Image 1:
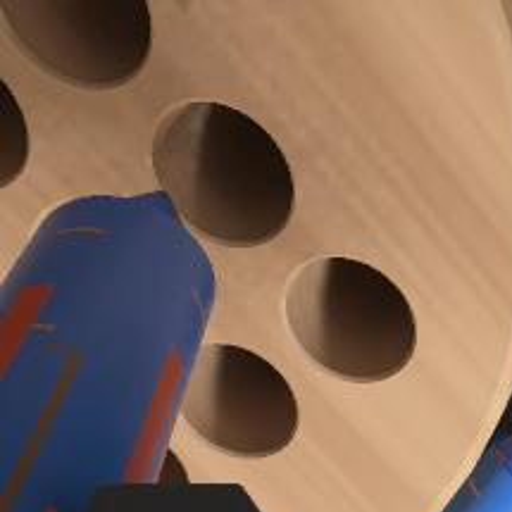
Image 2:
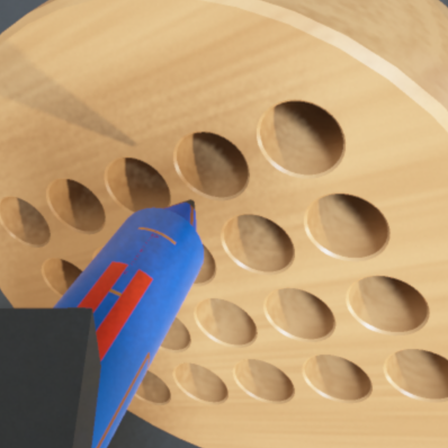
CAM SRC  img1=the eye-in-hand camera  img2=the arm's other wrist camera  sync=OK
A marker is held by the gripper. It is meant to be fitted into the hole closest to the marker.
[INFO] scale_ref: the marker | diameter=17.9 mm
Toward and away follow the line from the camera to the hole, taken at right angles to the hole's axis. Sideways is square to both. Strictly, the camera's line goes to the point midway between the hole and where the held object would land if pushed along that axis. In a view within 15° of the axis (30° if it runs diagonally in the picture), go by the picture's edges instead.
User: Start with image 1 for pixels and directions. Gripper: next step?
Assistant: Swing the marker's back end 12° up in the image and 9° away from the camera, pivoting on its leading end. Move the marker 1.2 mm down in the image and 2.3 mm toward the camera. Then push it straight in.
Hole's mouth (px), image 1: (221, 175)
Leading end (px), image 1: (162, 197)
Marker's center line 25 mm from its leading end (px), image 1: (120, 286)
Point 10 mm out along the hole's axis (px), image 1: (188, 195)
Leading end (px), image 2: (191, 203)
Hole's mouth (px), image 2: (210, 166)
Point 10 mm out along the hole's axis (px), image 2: (193, 190)
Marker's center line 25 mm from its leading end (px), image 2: (155, 256)
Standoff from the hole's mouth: 11.3 mm
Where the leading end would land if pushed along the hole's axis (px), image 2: (210, 175)
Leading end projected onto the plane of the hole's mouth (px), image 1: (201, 174)
